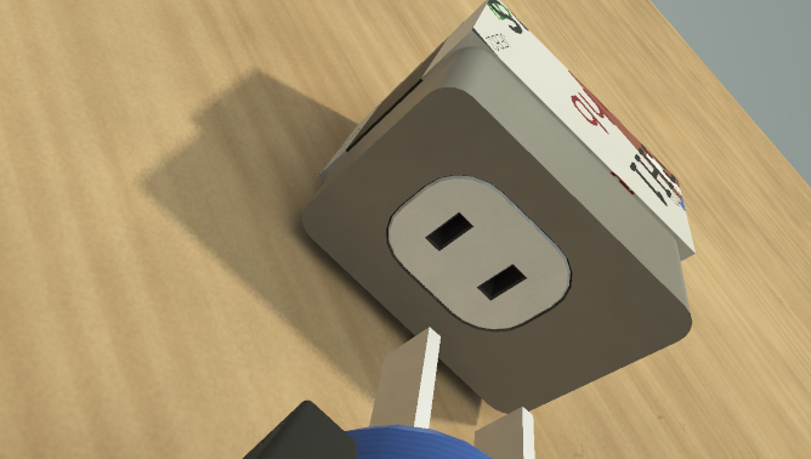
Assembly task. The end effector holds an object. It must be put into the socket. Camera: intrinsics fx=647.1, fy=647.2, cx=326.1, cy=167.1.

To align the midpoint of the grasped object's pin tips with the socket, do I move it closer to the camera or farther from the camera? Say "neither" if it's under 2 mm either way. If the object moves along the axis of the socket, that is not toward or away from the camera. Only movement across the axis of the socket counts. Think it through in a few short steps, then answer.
Tip at (458, 382), socket at (475, 257)
Gap along the axis ≈ 44.7 mm
Pushed straight in, it lands at (507, 177)
Its miss has a component of 85.5 px closer to the camera
Scale that way ≈ 5.2 px/mm
Offset = 85.5 / 5.2 = 16.4 mm
Answer: Farther

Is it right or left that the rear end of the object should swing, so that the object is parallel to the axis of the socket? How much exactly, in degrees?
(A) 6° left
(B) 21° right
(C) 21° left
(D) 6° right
A
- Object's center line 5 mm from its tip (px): (455, 423)
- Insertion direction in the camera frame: [0.34, -0.44, 0.83]
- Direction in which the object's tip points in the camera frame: [0.24, -0.47, 0.85]
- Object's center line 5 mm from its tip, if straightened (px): (449, 421)
